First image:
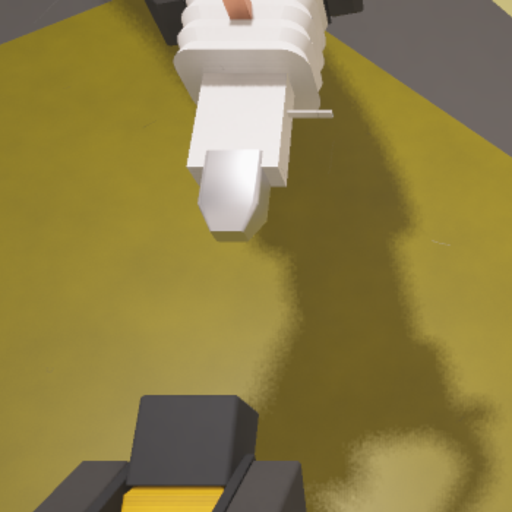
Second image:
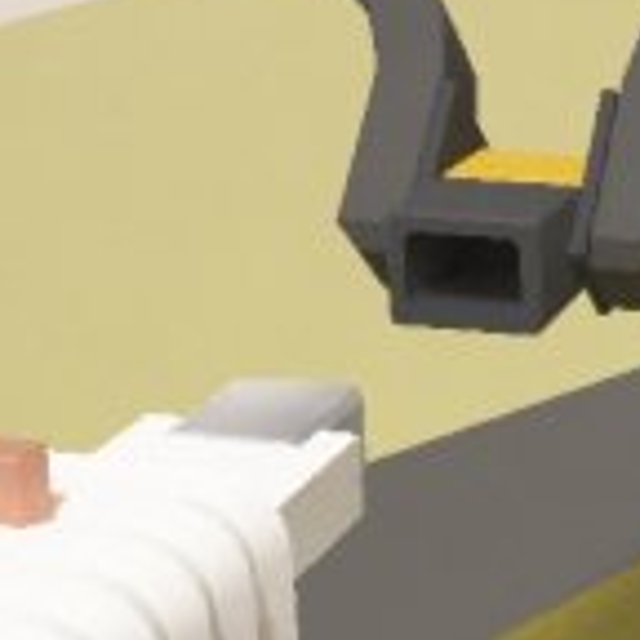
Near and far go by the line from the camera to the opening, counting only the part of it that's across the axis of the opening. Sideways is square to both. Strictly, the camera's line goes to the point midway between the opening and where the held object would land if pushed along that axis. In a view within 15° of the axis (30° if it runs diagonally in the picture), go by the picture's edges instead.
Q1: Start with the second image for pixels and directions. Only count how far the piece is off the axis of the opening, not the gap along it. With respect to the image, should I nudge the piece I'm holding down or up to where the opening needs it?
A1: up
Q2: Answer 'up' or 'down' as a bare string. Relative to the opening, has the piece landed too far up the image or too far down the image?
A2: down
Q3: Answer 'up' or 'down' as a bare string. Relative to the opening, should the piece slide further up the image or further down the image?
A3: up
